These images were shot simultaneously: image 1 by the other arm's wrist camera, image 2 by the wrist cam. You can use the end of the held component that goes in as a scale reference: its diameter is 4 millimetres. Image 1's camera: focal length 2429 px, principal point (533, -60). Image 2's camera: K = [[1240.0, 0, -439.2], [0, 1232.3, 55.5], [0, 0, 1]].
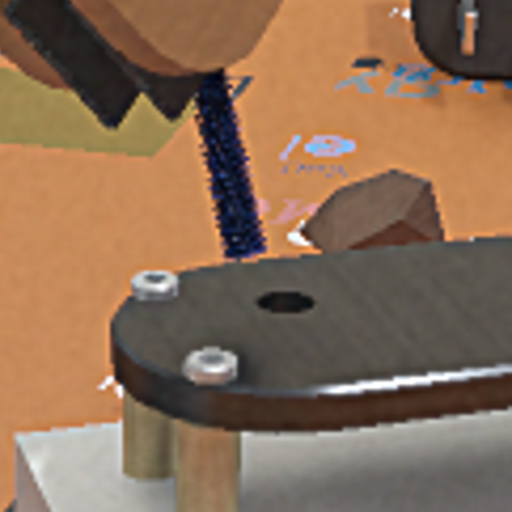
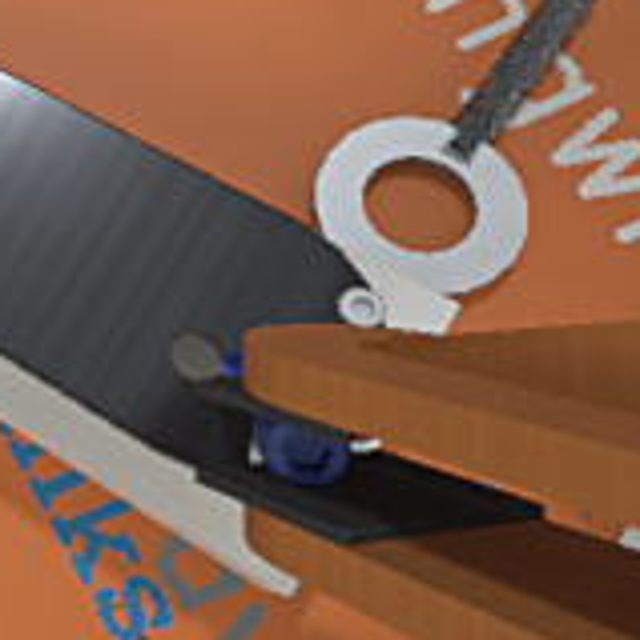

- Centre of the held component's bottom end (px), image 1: (246, 255)
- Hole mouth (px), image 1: (285, 302)
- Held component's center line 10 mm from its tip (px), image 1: (221, 138)
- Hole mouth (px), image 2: (197, 355)
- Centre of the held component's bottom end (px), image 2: (244, 368)
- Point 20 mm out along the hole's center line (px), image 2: (229, 331)
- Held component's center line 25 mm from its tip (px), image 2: (302, 444)
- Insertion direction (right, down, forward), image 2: [0.32, 0.32, 0.89]
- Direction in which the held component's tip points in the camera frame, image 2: [0.34, 0.00, 0.94]
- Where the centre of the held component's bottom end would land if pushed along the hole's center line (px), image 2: (236, 373)
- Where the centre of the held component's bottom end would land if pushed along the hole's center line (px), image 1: (244, 308)
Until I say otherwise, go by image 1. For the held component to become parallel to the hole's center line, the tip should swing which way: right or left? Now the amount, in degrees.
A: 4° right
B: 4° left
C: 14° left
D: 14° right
C
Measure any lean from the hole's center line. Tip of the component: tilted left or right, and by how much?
Right by 14°
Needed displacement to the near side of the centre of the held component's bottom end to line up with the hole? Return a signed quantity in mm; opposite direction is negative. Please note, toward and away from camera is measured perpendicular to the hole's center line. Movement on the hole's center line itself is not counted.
-1
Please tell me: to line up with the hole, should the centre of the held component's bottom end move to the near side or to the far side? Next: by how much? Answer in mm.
Far side, 1 mm
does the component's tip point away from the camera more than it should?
no
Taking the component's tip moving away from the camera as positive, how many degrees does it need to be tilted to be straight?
13°
